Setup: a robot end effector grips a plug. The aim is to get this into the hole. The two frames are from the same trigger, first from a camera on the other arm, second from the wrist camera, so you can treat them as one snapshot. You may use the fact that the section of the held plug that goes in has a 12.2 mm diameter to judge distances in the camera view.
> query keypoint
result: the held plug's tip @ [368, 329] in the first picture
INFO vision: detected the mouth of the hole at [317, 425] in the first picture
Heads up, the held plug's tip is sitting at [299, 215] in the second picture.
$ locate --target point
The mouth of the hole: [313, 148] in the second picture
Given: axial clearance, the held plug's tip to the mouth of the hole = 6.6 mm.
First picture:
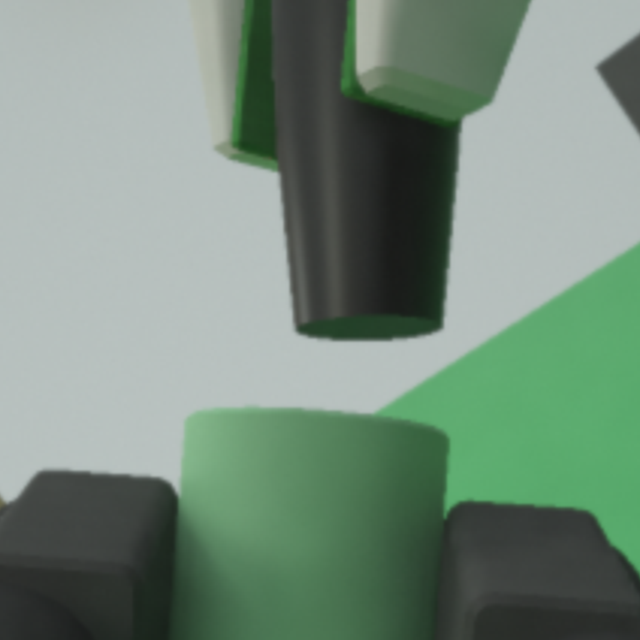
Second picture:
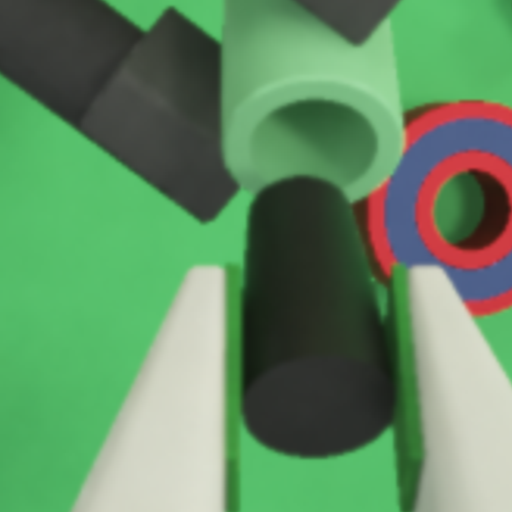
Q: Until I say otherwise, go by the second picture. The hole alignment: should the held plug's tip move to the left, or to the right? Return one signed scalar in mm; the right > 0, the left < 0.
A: 1.7
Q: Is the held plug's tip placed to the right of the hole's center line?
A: no
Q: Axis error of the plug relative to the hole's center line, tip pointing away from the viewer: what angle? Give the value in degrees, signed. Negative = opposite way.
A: 4
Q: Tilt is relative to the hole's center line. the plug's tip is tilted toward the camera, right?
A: no
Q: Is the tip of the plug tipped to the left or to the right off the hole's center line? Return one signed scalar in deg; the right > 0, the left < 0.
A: -2
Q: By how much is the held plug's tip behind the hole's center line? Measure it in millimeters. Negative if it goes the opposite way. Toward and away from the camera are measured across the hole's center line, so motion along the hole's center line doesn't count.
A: 2.4
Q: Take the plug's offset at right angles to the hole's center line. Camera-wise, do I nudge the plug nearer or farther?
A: nearer
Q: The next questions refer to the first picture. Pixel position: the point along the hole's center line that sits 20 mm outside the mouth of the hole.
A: [340, 127]
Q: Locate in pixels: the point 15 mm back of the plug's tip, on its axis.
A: [367, 104]
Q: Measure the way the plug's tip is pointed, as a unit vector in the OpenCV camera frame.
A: [0.00, 1.00, -0.01]
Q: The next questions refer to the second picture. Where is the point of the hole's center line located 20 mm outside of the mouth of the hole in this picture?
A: [322, 304]
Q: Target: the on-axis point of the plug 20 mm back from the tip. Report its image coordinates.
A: [315, 371]
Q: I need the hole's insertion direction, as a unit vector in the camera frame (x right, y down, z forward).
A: [-0.01, -0.75, 0.66]
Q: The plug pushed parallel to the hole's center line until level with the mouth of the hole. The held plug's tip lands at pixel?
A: [296, 167]
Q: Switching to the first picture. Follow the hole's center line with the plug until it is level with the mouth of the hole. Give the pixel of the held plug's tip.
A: [360, 428]
